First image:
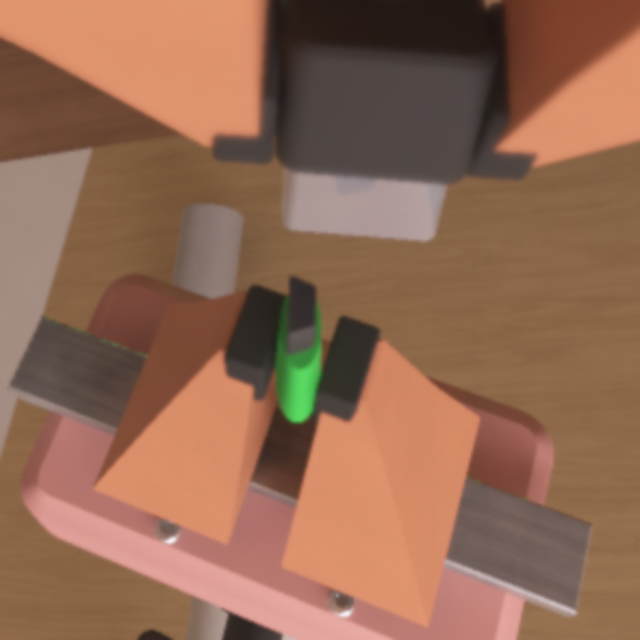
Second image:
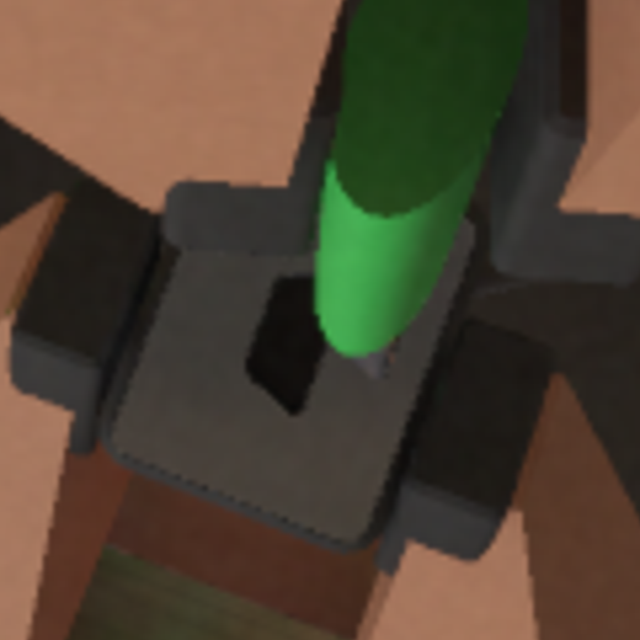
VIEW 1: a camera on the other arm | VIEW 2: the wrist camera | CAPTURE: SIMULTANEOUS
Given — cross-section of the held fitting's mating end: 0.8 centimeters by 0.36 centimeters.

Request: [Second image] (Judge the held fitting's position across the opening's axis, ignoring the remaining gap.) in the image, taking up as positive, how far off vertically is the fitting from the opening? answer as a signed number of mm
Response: +2.4 mm
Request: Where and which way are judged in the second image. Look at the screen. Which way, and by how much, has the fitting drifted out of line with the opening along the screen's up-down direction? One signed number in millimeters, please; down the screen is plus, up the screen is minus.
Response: -2.4 mm
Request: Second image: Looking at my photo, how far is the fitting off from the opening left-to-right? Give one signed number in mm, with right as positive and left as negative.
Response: +4.0 mm
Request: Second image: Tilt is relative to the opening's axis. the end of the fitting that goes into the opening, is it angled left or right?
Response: left
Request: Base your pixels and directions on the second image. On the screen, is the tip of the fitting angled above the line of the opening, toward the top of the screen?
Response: No
